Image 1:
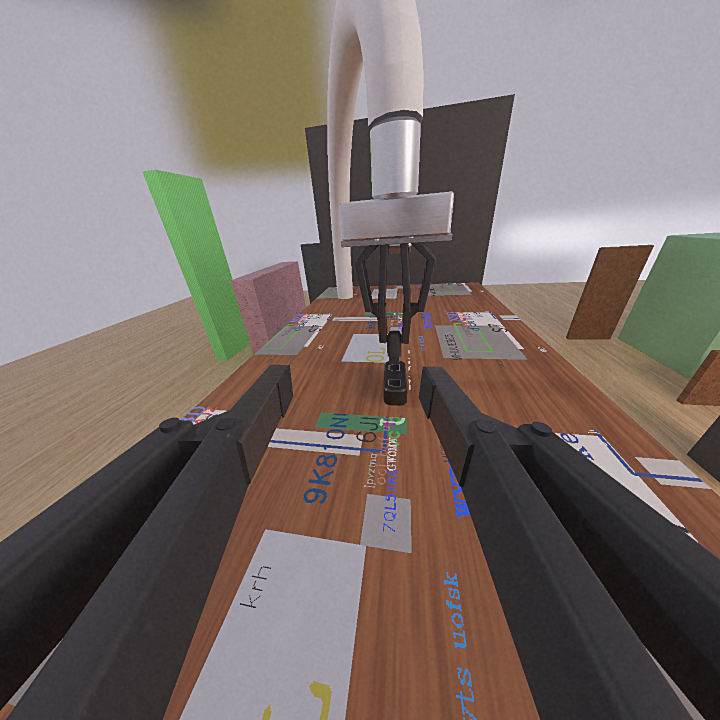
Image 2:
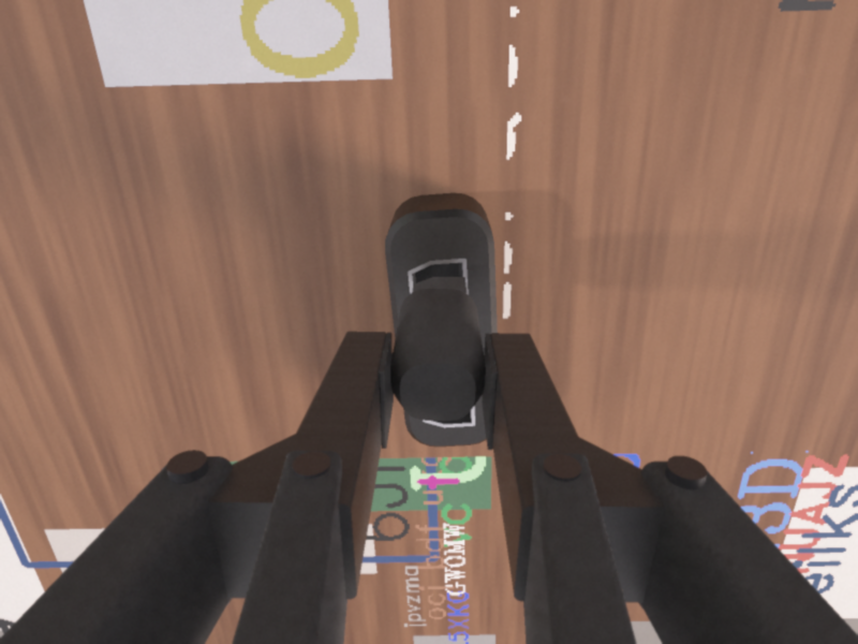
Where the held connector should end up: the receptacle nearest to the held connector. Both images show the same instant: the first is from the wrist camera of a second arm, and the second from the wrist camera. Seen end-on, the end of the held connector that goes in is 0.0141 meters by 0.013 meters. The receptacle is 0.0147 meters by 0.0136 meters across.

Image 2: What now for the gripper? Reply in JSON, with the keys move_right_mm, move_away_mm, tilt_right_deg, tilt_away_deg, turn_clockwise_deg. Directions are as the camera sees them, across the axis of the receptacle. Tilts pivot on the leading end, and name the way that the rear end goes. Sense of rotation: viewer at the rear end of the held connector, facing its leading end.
{"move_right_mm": 0.0, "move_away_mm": -0.2, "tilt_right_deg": 0, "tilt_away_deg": 0, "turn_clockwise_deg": -5}
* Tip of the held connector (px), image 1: (394, 362)
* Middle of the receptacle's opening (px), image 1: (394, 367)
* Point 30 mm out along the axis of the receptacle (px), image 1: (394, 347)
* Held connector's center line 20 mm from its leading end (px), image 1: (394, 349)
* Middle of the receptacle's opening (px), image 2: (438, 290)
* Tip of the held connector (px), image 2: (438, 302)
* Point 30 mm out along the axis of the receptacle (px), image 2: (438, 339)
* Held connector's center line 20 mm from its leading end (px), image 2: (438, 336)
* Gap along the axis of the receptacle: 8.5 mm
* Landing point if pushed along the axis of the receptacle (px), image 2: (438, 290)
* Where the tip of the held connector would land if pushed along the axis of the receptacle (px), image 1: (394, 367)

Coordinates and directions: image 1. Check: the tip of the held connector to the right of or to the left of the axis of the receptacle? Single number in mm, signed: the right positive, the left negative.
0.0
